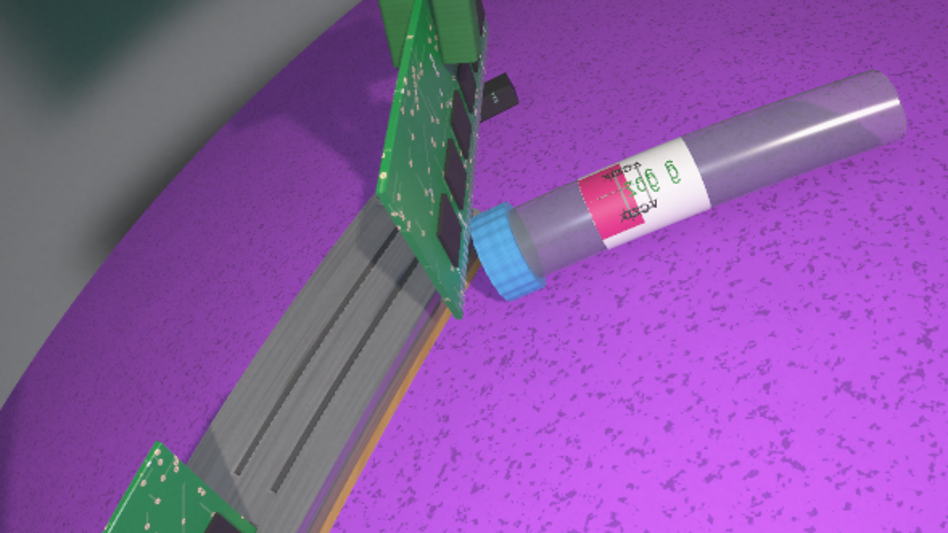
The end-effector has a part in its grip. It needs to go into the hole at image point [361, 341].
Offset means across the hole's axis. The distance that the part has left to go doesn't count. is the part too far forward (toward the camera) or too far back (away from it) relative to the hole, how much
too far back, 20.6 mm

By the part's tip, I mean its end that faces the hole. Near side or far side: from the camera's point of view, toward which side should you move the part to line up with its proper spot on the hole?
Near side

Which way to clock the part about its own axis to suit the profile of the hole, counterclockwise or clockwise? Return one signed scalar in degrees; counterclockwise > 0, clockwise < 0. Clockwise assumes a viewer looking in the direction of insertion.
-19

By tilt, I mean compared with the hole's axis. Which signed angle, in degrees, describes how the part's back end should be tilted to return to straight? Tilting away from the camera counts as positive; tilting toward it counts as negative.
+11°

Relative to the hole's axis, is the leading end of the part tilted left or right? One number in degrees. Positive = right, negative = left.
10

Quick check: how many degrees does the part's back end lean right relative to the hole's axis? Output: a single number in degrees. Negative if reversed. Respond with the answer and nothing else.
-10

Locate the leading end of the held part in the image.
(473, 152)

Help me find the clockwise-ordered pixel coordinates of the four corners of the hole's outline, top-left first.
(434, 226), (440, 228), (279, 485), (272, 482)

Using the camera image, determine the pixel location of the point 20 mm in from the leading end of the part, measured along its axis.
(453, 99)

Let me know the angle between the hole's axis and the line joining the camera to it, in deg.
40

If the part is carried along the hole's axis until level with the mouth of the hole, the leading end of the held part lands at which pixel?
(487, 246)
